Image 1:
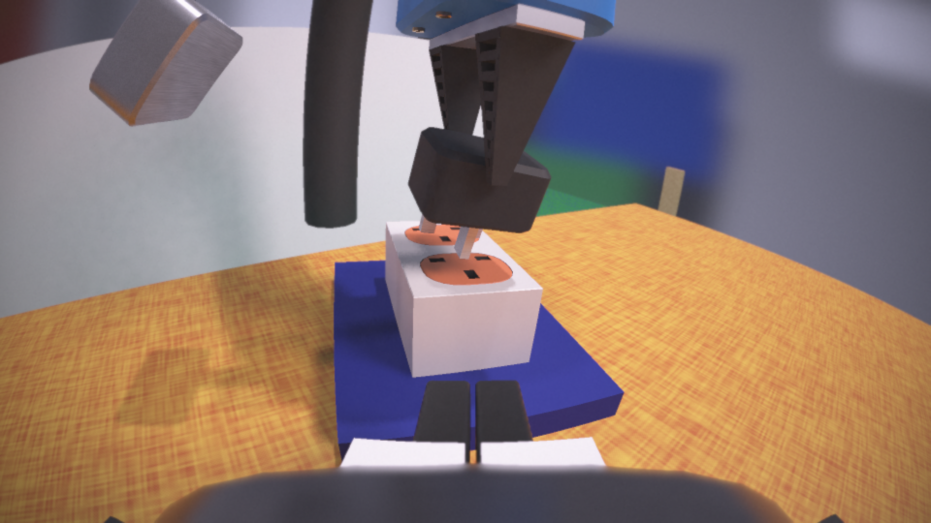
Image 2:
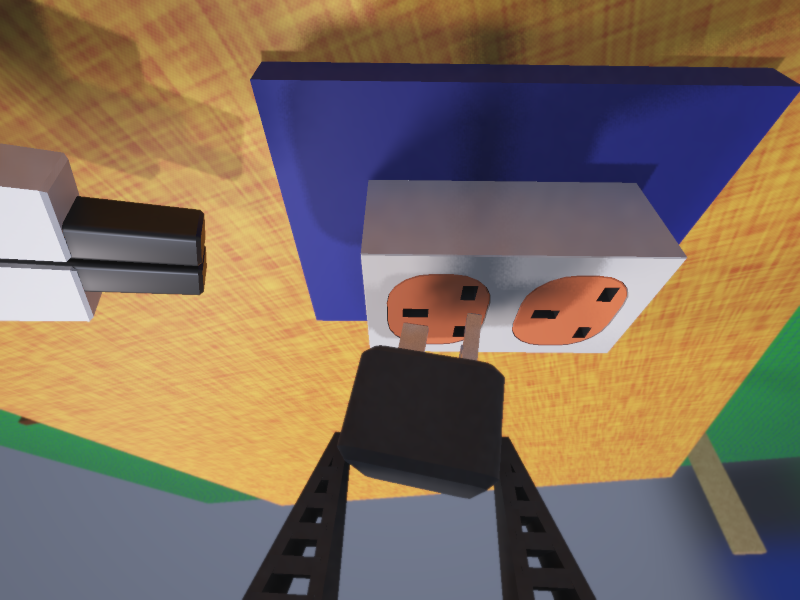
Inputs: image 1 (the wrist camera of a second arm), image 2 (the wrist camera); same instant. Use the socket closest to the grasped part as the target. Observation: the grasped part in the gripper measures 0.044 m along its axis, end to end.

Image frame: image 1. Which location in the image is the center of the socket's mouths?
(466, 267)
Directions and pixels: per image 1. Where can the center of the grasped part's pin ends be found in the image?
(455, 244)
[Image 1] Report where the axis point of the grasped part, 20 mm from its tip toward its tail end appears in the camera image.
(469, 202)
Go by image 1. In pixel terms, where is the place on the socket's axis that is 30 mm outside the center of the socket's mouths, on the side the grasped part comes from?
(471, 200)
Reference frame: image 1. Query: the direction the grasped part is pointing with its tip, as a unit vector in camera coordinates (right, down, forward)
[-0.28, 0.83, 0.48]
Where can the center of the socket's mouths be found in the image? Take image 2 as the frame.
(437, 313)
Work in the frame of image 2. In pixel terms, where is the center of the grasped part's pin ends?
(439, 329)
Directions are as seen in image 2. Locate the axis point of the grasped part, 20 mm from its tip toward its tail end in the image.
(429, 390)
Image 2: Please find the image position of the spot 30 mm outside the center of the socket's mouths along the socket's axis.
(442, 394)
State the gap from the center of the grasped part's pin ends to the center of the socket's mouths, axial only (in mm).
10.8 mm
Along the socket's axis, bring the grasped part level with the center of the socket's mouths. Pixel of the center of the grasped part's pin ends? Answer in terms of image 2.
(437, 303)
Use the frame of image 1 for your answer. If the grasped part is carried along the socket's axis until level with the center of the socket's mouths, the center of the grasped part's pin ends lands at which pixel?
(453, 268)
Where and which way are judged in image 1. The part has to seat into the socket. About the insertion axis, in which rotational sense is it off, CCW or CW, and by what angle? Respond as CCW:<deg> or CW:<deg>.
CCW:3
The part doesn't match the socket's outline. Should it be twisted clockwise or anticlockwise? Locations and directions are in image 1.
clockwise
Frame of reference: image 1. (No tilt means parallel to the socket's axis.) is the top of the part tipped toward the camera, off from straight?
yes
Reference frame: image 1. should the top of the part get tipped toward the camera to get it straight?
no
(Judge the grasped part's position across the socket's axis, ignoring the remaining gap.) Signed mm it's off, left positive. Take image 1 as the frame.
5.4 mm
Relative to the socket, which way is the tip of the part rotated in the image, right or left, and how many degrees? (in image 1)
Left, 12 degrees
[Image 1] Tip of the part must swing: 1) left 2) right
2
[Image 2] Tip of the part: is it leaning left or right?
Right.
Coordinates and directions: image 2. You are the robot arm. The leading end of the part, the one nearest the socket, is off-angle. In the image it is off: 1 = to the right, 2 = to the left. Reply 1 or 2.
1
